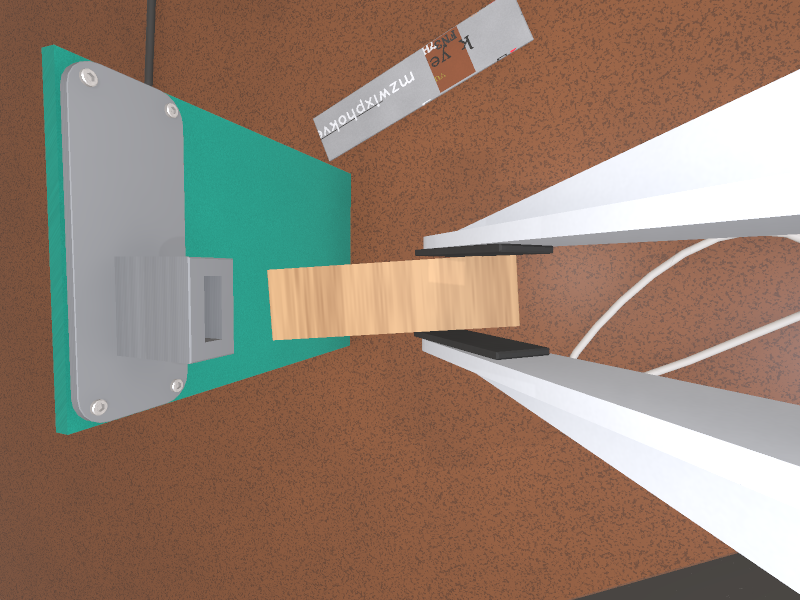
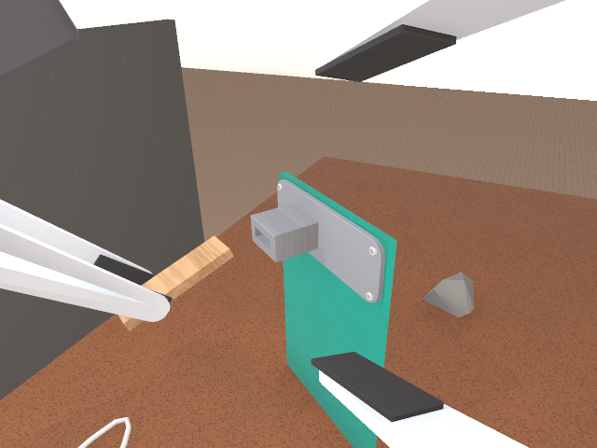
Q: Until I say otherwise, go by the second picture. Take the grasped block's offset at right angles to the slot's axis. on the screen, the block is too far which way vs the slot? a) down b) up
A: b

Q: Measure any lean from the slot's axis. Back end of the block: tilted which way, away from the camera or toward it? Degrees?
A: Away from the camera, 6.3°

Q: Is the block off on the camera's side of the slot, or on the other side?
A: the camera's side

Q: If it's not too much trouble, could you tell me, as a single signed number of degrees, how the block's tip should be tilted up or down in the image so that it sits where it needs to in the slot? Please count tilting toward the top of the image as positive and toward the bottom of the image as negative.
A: -18.1°

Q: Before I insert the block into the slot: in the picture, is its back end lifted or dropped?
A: Dropped

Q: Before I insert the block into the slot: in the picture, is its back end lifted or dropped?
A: Dropped
